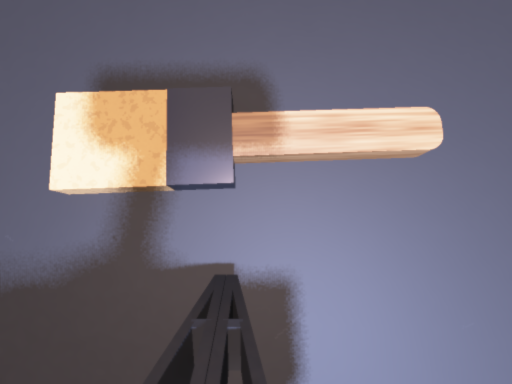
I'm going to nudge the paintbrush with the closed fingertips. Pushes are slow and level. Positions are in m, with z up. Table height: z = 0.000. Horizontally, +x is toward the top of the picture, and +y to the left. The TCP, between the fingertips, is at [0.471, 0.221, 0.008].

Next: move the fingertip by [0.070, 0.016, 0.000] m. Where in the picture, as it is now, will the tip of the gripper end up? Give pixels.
[191, 111]

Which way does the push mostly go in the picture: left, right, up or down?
up

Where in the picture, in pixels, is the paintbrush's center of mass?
[221, 139]

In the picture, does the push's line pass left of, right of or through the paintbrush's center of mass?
Left of it

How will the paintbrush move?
It slides, and turns clockwise by about 20° (seen from above).

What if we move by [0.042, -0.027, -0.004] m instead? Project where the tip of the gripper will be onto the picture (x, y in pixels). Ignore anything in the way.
[292, 180]

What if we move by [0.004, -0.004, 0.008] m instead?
[234, 277]

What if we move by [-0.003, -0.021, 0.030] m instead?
[290, 314]

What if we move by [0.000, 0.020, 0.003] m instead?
[172, 287]

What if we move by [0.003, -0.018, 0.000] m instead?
[274, 278]
